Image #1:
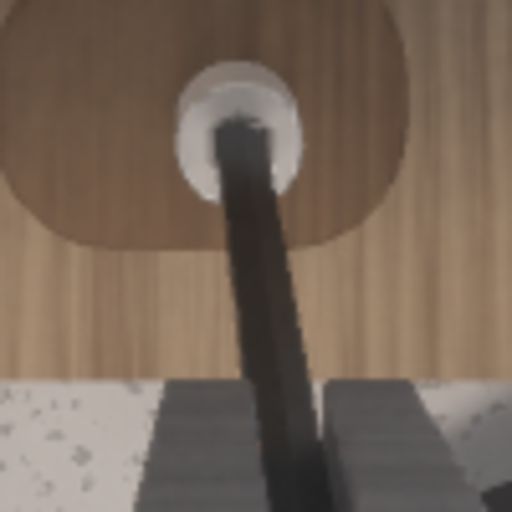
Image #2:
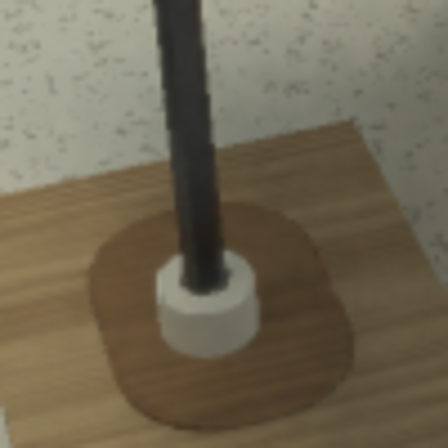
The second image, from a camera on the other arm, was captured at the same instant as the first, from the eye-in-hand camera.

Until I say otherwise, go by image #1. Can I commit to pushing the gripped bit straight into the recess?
Yes. It's lined up and straight, so slide it straight in.
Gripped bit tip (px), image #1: (240, 146)
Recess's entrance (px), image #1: (240, 146)
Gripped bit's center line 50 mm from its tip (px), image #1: (277, 396)
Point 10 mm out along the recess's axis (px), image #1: (246, 184)
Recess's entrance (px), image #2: (205, 278)
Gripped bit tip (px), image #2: (204, 277)
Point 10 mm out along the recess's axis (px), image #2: (197, 208)
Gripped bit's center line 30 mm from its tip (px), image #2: (182, 55)
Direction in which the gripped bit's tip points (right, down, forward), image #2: [0.06, 0.80, 0.60]
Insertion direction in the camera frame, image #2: [0.06, 0.80, 0.60]
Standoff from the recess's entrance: 0.000 m
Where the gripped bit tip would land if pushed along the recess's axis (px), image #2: (205, 278)
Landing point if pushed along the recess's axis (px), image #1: (240, 146)
